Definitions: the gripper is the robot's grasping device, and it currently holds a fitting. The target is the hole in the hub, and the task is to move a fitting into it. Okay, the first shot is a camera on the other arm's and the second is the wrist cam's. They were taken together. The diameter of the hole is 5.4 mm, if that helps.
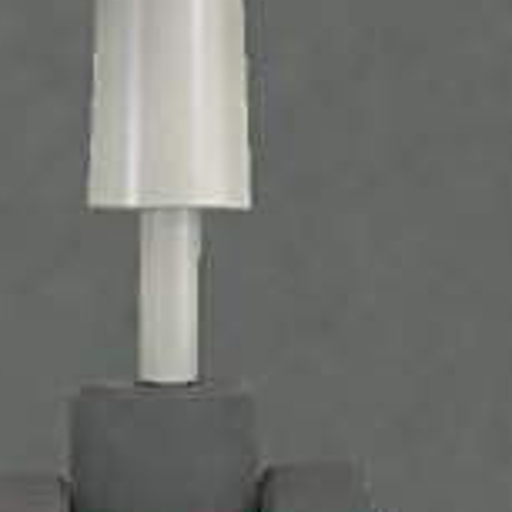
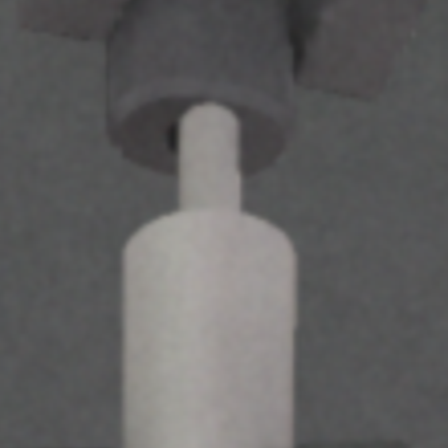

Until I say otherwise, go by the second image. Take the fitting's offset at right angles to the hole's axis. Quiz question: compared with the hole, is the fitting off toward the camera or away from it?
Toward it
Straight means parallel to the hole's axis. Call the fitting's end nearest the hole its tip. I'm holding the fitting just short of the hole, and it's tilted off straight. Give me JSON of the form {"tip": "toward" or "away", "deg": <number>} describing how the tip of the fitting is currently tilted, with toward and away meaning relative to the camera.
{"tip": "away", "deg": 3.1}
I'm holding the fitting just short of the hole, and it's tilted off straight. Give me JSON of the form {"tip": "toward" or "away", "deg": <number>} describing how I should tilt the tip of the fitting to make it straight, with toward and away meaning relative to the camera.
{"tip": "toward", "deg": 3.1}
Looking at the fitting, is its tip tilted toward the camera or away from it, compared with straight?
away
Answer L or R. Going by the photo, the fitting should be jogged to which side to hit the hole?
L
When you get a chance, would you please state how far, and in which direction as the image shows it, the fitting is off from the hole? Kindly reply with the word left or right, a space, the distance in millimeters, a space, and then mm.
right 1 mm
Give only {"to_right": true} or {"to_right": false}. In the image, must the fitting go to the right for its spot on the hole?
{"to_right": false}
